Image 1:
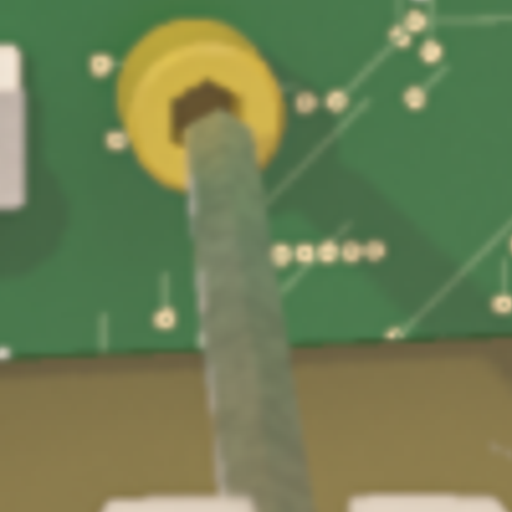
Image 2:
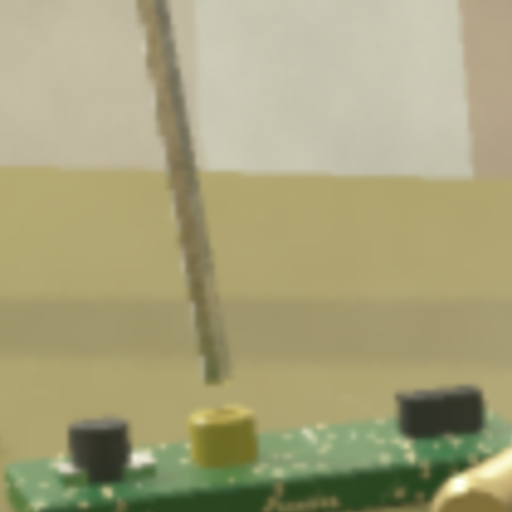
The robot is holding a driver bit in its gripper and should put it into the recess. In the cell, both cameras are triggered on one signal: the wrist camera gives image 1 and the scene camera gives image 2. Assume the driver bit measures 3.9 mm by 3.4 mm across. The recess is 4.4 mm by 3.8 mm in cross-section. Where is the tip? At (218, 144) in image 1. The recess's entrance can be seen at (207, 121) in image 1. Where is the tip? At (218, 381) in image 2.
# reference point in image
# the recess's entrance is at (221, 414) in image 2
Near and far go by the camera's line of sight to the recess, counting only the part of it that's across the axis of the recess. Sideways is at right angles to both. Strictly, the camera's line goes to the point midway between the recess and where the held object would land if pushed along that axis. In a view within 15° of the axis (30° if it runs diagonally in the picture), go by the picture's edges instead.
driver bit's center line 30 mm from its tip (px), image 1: (252, 401)
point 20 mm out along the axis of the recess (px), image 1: (269, 236)
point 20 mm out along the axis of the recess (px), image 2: (206, 247)
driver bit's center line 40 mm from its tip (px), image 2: (160, 52)
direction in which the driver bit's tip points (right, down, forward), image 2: [0.13, 0.93, 0.35]
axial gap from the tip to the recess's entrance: 4.0 mm
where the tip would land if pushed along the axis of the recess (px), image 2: (221, 414)
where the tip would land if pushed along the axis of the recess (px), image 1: (207, 123)

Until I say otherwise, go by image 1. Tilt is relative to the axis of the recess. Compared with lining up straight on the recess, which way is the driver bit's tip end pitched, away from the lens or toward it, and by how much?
Toward the lens, 2°

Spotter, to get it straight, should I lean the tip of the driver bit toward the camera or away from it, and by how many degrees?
Away from the camera, 2°

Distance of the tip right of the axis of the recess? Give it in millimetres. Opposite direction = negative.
-0.1

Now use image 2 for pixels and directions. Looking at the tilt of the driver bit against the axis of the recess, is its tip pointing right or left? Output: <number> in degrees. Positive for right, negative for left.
5

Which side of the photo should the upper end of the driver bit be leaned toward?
The right.
